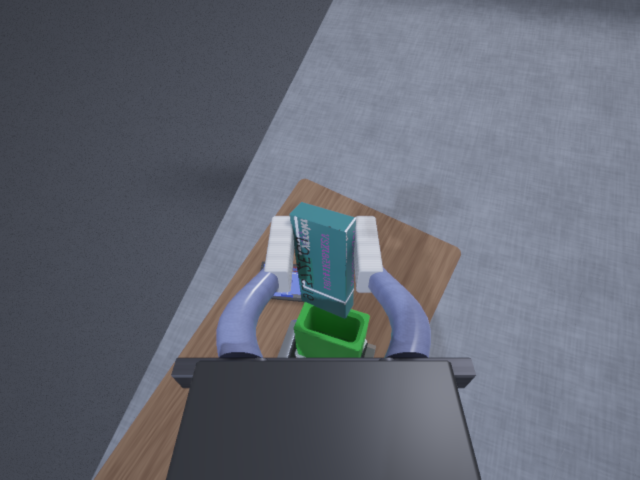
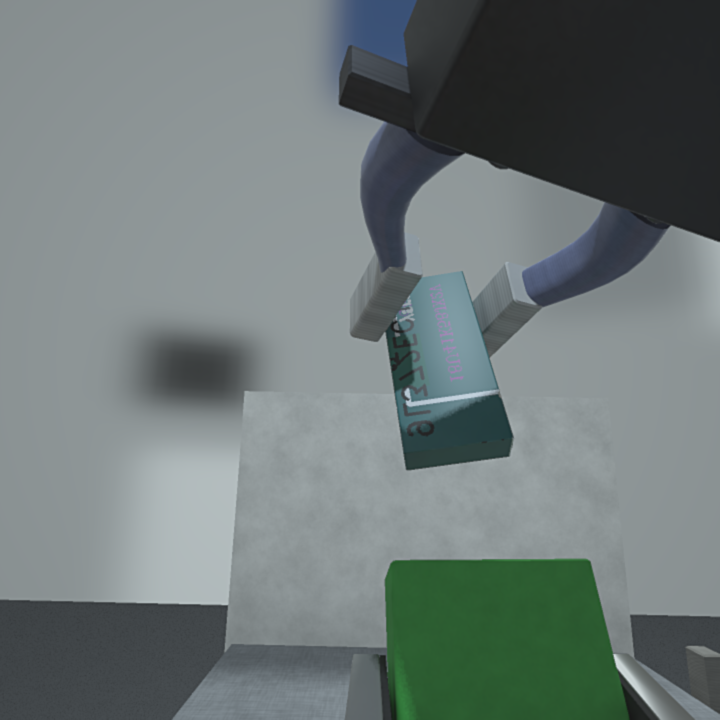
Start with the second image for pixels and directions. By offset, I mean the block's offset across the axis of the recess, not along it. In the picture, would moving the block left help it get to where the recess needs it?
No
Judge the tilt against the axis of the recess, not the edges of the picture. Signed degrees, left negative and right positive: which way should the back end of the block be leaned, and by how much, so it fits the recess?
+5°
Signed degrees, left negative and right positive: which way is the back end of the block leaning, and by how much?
-5°
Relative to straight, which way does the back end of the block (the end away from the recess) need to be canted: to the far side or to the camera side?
Camera side
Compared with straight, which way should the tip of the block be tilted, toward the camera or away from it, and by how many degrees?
Away from the camera, 4°
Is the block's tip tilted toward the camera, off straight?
Yes.
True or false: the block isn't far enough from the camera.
True
